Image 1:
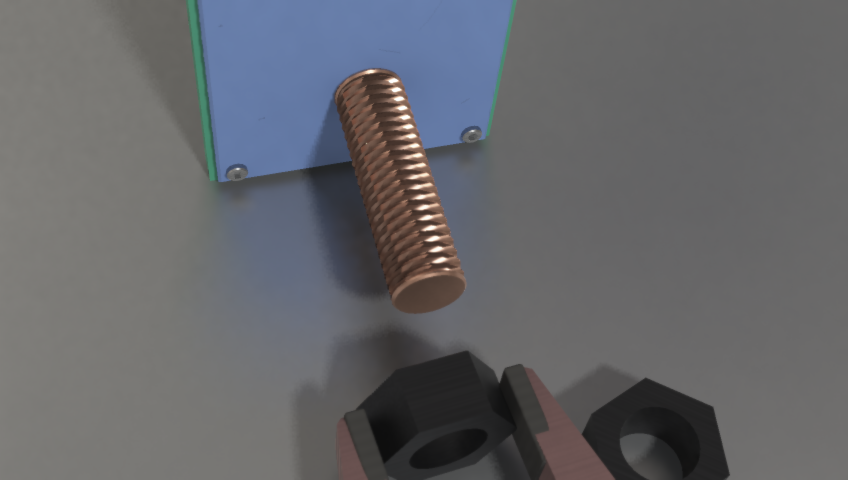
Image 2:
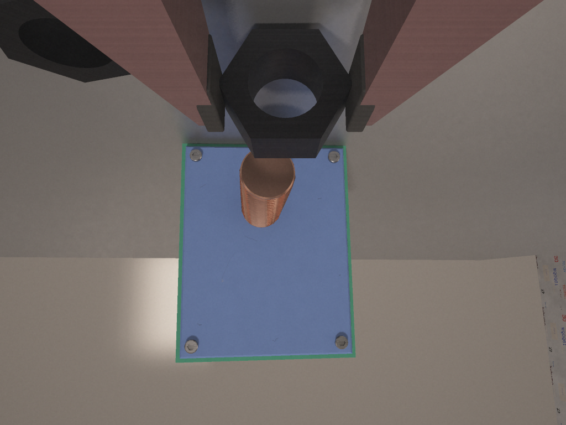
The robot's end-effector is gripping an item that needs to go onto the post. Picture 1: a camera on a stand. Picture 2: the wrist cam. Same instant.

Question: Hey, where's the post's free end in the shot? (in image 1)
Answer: (430, 294)

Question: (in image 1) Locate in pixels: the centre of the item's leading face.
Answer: (425, 388)

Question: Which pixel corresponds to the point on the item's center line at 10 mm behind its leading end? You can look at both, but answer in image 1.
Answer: (438, 423)

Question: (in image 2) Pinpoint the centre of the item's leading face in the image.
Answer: (285, 109)

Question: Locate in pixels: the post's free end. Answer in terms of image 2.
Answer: (267, 171)

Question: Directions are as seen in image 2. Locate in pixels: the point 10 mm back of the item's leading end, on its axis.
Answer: (285, 94)

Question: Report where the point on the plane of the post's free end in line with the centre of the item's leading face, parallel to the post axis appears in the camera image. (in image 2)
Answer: (280, 130)

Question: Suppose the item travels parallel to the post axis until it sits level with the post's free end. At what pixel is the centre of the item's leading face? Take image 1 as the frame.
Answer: (407, 327)

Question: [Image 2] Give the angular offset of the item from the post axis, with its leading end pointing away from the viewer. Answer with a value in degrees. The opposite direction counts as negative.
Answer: 1

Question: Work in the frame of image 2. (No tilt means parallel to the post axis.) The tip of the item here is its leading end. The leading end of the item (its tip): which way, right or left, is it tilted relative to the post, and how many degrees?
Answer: Right, 5°

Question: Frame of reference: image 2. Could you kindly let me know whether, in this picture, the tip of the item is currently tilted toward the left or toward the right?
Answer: The tip is tilted toward the right.

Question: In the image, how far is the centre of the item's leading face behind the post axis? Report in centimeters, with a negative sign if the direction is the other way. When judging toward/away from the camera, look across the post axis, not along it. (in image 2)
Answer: 1.6

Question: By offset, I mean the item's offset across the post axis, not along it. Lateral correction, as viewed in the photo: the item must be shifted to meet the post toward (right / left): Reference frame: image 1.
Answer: Right

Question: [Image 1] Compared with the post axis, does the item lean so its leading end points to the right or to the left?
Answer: Left

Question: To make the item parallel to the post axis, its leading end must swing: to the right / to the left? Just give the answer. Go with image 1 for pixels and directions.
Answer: Right
